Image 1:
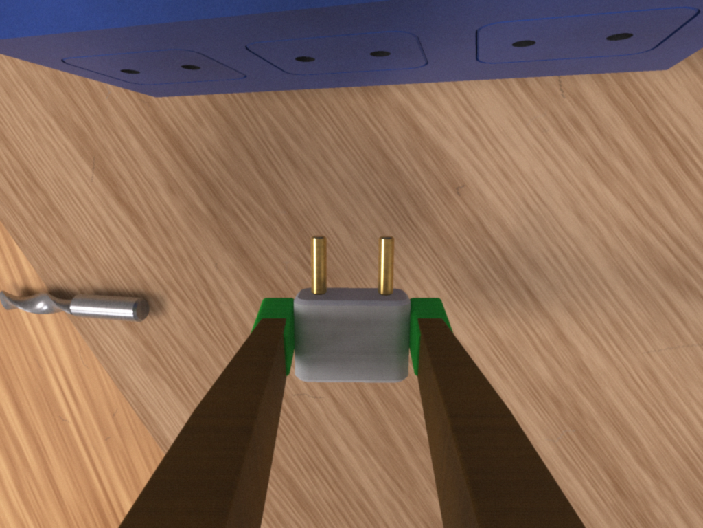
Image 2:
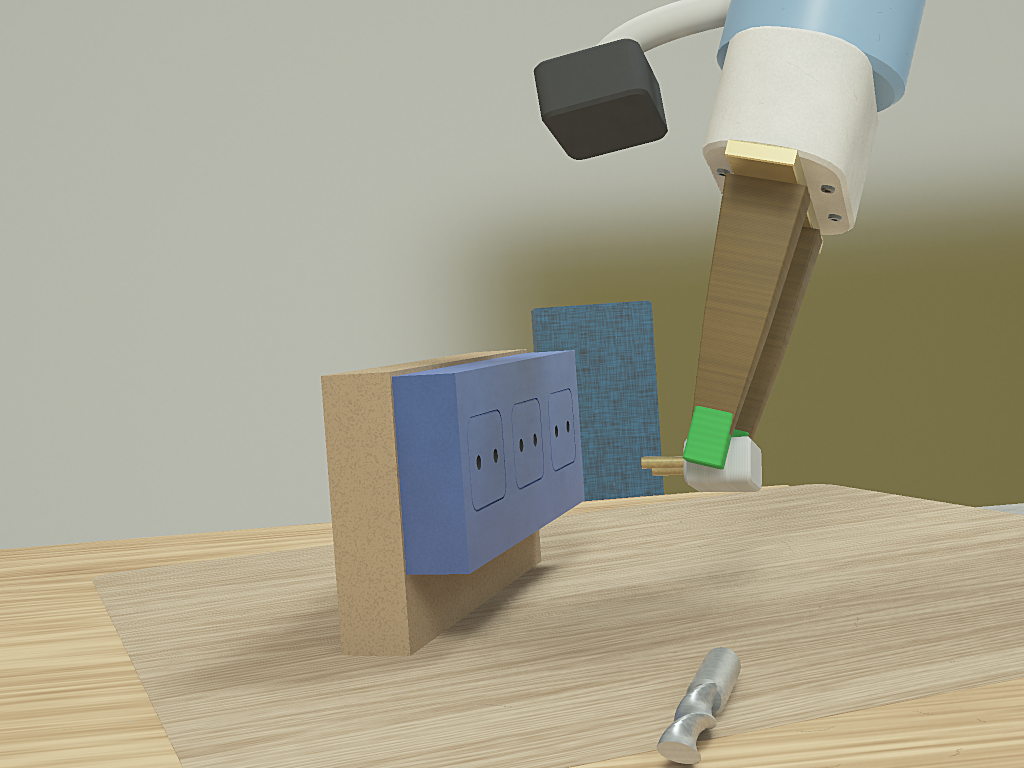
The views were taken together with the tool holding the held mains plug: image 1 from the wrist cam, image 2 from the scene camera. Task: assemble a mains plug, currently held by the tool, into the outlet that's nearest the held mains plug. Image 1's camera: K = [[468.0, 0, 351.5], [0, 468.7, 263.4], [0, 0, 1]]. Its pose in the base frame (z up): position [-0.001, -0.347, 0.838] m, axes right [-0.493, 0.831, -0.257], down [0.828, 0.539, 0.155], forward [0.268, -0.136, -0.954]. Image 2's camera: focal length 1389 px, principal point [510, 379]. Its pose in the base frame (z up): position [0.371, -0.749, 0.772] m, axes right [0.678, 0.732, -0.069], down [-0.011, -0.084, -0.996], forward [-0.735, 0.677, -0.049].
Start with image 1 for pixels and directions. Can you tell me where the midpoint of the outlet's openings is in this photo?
[341, 56]

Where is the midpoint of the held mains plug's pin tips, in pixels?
[352, 236]

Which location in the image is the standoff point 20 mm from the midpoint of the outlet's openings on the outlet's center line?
[341, 141]

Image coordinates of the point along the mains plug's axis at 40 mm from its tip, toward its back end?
[351, 371]

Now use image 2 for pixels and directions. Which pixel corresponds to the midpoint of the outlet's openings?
[528, 442]

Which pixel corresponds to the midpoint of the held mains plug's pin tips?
[646, 466]

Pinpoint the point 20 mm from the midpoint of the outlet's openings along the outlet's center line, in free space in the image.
[579, 440]

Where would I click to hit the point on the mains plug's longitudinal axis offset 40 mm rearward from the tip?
[755, 464]

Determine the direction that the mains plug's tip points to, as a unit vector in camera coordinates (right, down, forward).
[-0.95, 0.03, 0.30]

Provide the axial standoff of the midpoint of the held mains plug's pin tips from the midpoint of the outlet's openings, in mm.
45 mm

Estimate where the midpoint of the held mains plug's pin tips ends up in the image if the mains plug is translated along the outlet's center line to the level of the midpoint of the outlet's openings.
[530, 470]

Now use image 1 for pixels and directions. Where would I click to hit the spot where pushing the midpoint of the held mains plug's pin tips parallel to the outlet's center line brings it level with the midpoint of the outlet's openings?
[353, 67]

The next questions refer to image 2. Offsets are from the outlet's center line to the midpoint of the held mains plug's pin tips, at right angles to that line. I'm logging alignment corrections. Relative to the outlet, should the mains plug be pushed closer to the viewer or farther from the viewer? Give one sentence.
It should be pushed closer to the viewer.

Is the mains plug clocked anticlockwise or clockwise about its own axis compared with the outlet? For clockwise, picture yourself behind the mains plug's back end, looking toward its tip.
clockwise

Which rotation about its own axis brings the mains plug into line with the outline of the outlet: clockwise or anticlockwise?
anticlockwise

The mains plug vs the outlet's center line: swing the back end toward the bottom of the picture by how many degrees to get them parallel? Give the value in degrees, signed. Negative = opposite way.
-1

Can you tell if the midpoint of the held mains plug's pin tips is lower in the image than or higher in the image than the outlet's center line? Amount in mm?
lower, 10 mm

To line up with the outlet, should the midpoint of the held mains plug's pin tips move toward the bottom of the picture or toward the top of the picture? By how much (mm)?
up, 10 mm

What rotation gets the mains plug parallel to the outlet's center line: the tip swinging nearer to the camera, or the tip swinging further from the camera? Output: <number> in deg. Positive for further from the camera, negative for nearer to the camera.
0
